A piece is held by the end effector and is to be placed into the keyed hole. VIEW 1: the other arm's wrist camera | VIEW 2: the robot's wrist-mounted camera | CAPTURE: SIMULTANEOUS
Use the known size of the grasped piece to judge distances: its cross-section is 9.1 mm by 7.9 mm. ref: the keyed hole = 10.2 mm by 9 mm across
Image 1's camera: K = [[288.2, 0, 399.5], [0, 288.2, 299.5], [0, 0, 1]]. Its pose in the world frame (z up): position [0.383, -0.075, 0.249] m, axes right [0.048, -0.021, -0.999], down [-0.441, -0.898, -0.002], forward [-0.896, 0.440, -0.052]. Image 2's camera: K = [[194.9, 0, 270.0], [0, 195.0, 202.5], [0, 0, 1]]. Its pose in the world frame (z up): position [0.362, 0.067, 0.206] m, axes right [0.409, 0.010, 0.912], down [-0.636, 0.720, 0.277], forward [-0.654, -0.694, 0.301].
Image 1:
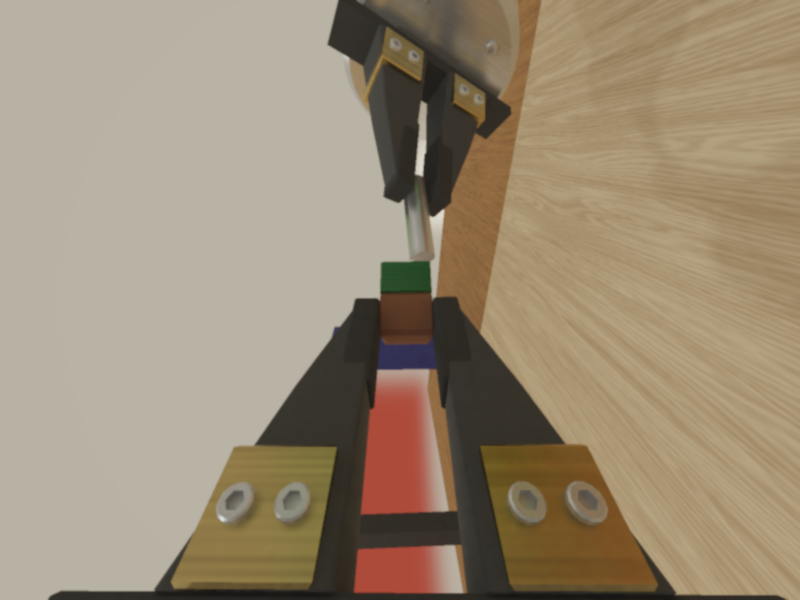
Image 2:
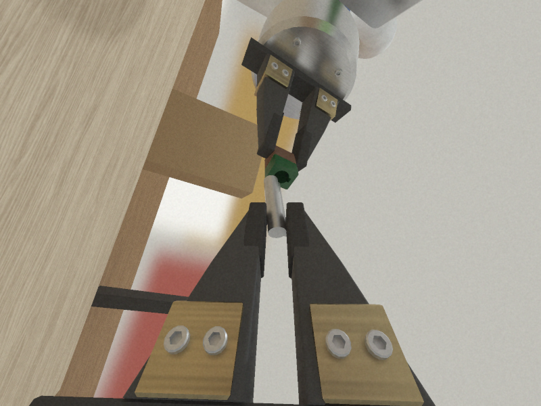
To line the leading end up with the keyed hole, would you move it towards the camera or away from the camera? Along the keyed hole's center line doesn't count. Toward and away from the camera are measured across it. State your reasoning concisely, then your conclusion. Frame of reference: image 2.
Image 2: leading end at x=270, y=180, keyed hole at x=281, y=177
Image 1: leading end at x=424, y=257, keyed hole at x=405, y=271
Let g be the gap along the axis, d the offset away from image 2's camera, and s the offset to the right in image 2
s ≈ -6.3 mm
In image 2 it looks 1.3 mm out along the axis: 0.58 g + 0.82 d + 0.04 s = 1.3
In image 1 it looks 4.8 mm out along the axis: 0.88 g - 0.39 d + 0.26 s = 4.8
Solving: g = 6.2 mm, d = -2.5 mm
Final answer: away
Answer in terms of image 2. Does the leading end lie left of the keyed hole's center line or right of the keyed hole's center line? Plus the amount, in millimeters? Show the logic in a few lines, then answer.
Leading end at x=270, y=180, keyed hole at x=281, y=177
Gap along the axis ≈ 6.2 mm
Pushed straight in, it lands at x=270, y=174
Its miss has a component of 10.8 px left
Scale that way ≈ 1.71 px/mm
Offset = 10.8 / 1.71 = 6.3 mm
Final answer: left, 6.3 mm
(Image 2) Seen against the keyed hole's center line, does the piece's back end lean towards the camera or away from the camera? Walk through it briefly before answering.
If it were straight, the piece would be seen about 36° from end-on
It's seen about 39° from end-on
Its back end leans 39 - 36 = 3° away from the camera, so its leading end points towards the camera
Final answer: away
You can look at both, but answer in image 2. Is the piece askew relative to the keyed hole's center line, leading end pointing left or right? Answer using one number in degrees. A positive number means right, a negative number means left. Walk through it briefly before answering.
Leading end at x=270, y=180
30 mm back along its center line: x=275, y=222
If it were straight, that would be at x=272, y=220
The difference has a component of 3.1 px right
At about 2.24 px/mm, that's 3.1 / 2.24 = 1.4 mm
Its back end leans asin(1.4 / 30) = 3° that way, so its leading end points left
Final answer: -3
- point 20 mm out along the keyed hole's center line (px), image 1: x=404, y=223
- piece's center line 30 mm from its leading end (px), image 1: x=416, y=192
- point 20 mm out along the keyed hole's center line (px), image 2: x=284, y=199
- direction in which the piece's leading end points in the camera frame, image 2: [-0.08, -0.71, 0.70]
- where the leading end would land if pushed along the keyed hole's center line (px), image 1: x=424, y=273
